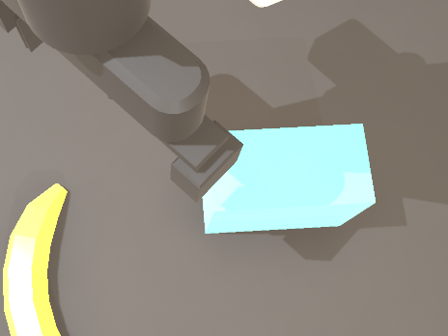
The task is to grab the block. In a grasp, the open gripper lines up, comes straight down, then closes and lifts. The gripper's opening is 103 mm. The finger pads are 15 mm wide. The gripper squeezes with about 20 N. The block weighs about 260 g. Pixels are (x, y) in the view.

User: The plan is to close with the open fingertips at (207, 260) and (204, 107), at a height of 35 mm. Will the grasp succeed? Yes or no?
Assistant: Yes
